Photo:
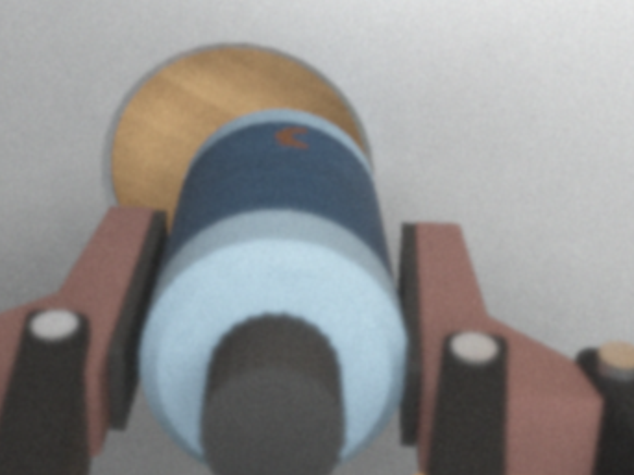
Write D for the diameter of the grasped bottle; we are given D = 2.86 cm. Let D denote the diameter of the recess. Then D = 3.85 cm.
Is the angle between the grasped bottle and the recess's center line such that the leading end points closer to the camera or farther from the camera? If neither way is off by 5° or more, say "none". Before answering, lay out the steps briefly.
If it were straight, the grasped bottle would be seen about 22° from end-on
It's seen about 20° from end-on
Its rear end leans 22 - 20 = 2° closer to the camera, so its leading end points farther from the camera
Answer: none

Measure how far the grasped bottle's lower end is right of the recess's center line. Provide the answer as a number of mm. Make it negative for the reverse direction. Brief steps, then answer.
Leading end at [278, 198], recess at [237, 174]
Gap along the axis ≈ 2.2 mm
Pushed straight in, it lands at [280, 193]
Its miss has a component of 46.2 px right
Scale that way ≈ 6.72 px/mm
Offset = 46.2 / 6.72 = 6.9 mm
Answer: 6.9

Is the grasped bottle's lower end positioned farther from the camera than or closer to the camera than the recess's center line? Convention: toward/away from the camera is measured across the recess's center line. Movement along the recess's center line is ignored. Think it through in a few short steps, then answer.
Leading end at [278, 198], recess at [237, 174]
Gap along the axis ≈ 2.2 mm
Pushed straight in, it lands at [280, 193]
Its miss has a component of 6.2 px farther from the camera
Scale that way ≈ 6.29 px/mm
Offset = 6.2 / 6.29 = 1.0 mm
Answer: farther
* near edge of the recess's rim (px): [270, 55]
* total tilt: 4°
